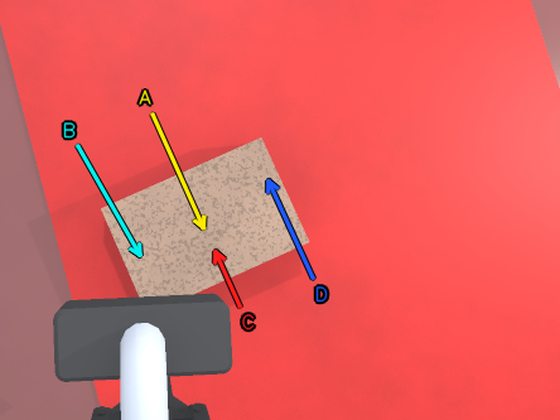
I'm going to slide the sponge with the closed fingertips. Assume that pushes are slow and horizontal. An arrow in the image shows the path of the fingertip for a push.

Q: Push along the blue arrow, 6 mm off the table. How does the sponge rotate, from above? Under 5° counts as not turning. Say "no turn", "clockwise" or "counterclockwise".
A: counterclockwise

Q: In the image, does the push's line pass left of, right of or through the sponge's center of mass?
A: Right of it
